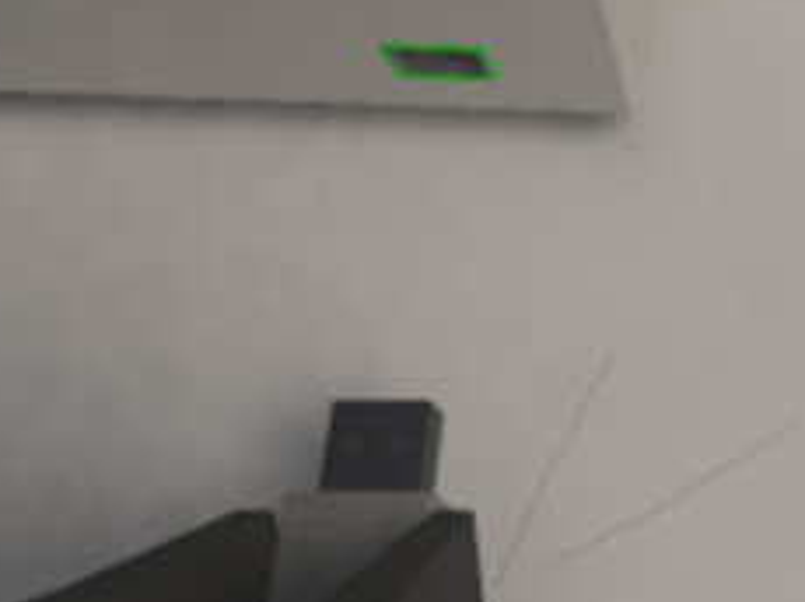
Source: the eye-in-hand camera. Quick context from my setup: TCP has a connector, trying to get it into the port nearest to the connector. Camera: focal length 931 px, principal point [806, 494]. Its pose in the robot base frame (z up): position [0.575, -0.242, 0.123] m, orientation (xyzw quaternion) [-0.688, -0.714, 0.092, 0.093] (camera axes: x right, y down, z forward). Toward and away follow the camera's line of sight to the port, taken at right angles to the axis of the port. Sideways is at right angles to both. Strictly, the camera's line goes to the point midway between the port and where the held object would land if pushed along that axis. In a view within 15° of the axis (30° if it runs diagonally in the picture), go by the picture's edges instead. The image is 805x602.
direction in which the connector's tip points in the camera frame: [0.00, -0.96, 0.29]
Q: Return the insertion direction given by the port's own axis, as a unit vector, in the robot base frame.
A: [-1.00, 0.00, 0.00]
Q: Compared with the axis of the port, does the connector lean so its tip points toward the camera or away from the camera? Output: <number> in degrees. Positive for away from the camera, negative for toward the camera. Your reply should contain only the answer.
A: 2.7
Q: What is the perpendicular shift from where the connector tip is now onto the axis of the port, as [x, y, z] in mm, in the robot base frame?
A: [0.0, -0.7, 0.3]
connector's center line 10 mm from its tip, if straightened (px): [376, 485]
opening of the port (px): [438, 62]
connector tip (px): [389, 405]
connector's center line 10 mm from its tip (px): [378, 484]
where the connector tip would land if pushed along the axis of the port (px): [445, 64]
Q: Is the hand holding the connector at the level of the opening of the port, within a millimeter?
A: no
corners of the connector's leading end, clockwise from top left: [331, 398], [432, 398], [446, 412], [348, 412]
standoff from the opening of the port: 48.9 mm
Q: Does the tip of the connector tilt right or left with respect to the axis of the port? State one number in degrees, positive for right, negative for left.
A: -1.0
